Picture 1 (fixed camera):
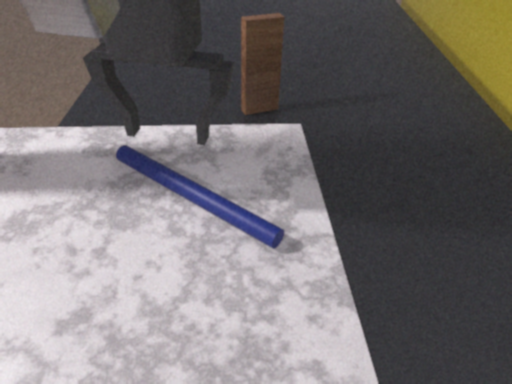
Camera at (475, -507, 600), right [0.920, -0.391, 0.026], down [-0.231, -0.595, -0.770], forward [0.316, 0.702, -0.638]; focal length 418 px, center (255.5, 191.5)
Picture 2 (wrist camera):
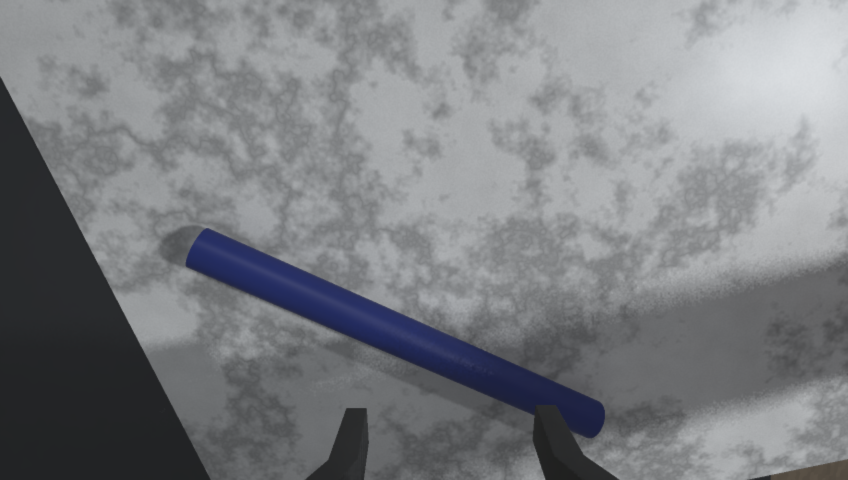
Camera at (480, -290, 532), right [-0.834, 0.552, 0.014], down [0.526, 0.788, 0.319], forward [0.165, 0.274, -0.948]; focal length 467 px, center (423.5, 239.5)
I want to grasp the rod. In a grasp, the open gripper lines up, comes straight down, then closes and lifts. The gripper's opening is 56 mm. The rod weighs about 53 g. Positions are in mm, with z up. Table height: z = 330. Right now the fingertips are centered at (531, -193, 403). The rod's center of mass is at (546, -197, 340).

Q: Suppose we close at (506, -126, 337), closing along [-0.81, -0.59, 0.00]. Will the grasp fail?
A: No.
